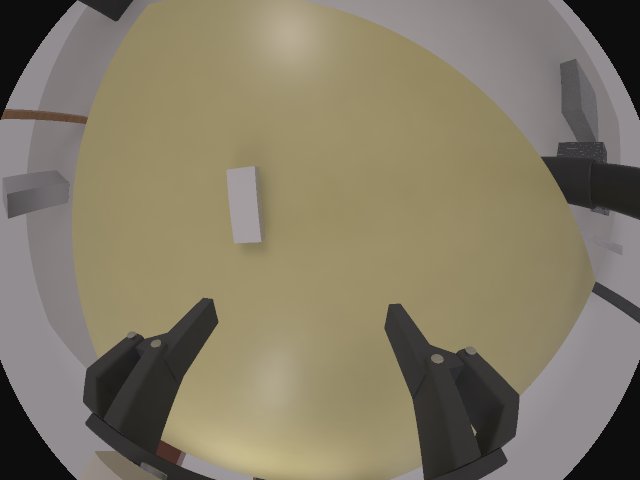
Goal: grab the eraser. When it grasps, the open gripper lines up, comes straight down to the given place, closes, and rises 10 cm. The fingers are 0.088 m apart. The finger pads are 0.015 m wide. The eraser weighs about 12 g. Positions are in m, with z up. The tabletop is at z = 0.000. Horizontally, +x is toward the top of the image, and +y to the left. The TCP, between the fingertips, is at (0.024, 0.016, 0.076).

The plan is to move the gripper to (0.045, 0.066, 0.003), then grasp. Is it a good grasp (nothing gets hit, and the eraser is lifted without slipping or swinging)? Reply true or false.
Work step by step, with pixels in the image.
Open fingertips: (198, 237) and (298, 238)
Their height above the table: 0.003 m
Way in: clear.
The fingers overlap it by 0.009 m from their tips.
Width at the pads: 0.022 m
Once gripped, the pads press on it head-on.
Weight: about 12 g
Center of mass: (245, 204), 0.025 m horizontally from the middle of where it's gripped
The pads can hold that.
Answer: true

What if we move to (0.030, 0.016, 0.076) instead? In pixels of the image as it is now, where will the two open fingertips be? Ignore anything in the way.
(213, 301) and (388, 306)

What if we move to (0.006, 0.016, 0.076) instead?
(222, 335) and (381, 341)

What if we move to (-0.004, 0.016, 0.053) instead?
(239, 326) and (370, 330)

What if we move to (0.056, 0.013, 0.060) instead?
(222, 242) and (389, 244)
